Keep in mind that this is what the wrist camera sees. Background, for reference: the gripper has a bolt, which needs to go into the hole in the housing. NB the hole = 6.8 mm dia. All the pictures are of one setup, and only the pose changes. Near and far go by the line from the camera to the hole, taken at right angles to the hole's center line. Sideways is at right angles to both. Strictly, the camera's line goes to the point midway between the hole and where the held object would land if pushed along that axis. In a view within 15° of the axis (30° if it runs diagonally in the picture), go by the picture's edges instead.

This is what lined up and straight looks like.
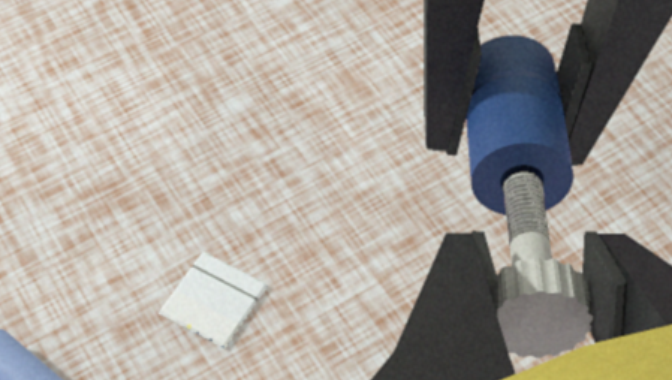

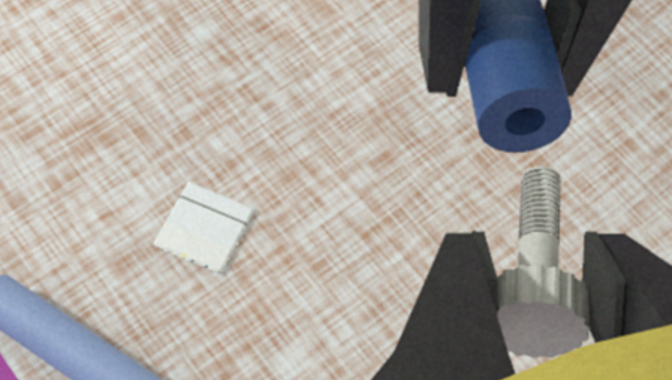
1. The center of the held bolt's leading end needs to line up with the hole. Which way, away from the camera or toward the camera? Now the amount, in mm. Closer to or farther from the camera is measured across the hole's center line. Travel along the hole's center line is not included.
Away, 6.9 mm
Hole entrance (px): (524,121)
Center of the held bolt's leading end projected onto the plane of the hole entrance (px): (520,93)
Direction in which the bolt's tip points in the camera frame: [0.12, -0.77, 0.62]

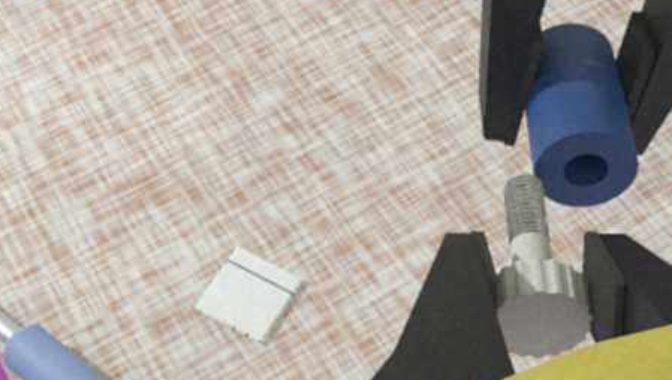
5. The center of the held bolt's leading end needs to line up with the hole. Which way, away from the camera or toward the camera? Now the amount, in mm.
Toward, 1.1 mm
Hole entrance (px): (586,170)
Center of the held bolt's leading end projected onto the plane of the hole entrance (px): (522,185)
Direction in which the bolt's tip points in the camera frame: [0.01, -0.70, 0.71]

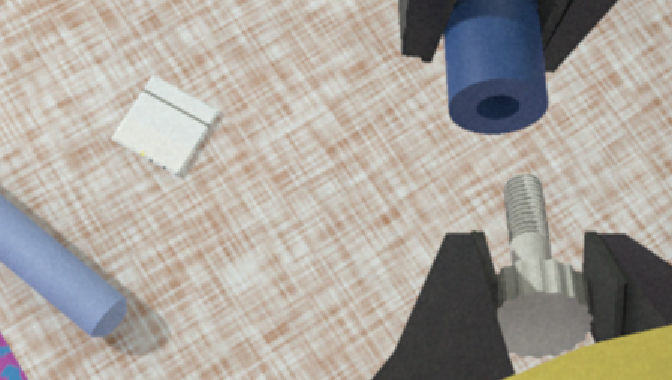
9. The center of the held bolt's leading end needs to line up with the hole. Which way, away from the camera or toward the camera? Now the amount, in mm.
Toward, 2.9 mm
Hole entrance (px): (498,107)
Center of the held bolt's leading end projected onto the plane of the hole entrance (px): (515,115)
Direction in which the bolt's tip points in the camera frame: [0.01, -0.70, 0.71]

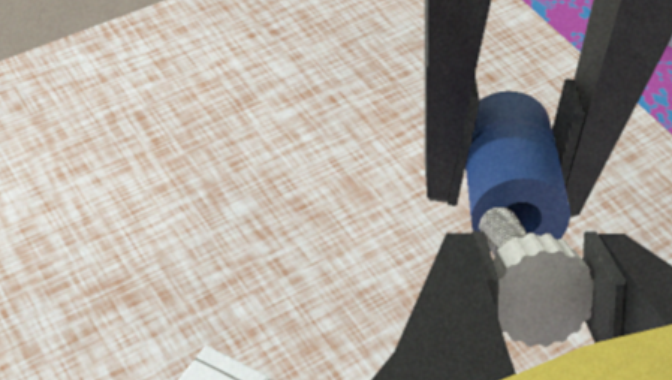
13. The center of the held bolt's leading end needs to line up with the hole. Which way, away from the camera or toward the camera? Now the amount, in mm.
Away, 1.7 mm
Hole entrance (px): (520,219)
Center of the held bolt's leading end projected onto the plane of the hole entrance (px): (496,213)
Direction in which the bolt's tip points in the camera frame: [-0.12, -0.34, 0.93]

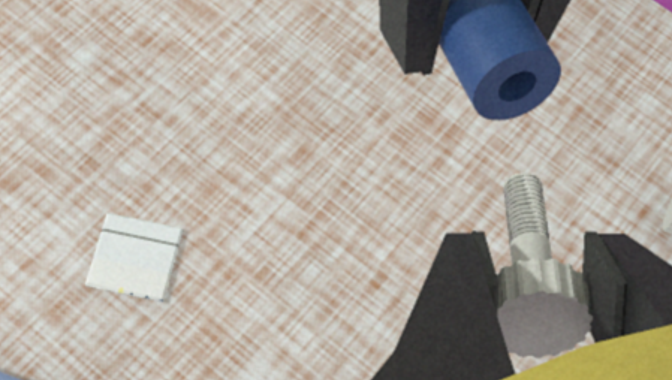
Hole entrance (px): (517,86)
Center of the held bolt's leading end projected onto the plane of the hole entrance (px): (474,98)
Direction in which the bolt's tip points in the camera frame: [0.01, -0.70, 0.71]

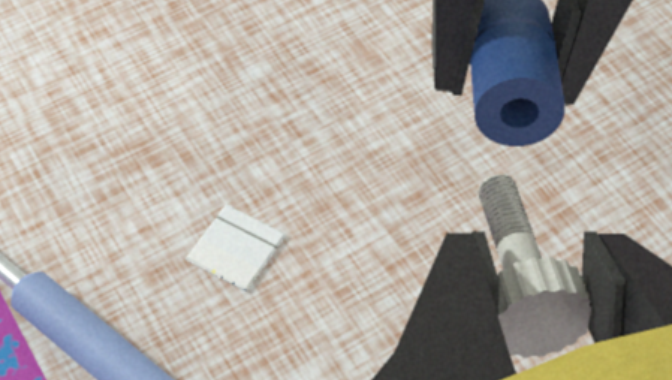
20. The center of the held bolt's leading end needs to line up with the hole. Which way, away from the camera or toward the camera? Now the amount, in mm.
Away, 8.8 mm
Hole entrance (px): (519,113)
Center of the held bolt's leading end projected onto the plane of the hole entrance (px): (486,77)
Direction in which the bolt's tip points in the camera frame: [-0.15, -0.69, 0.71]

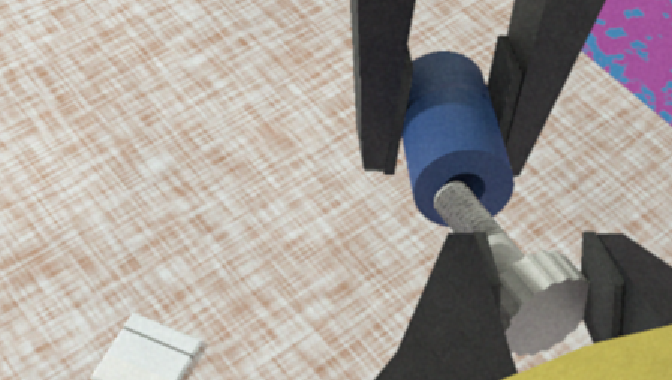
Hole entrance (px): (463,189)
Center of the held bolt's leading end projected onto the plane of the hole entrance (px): (448,191)
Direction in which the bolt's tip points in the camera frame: [-0.45, -0.61, 0.65]
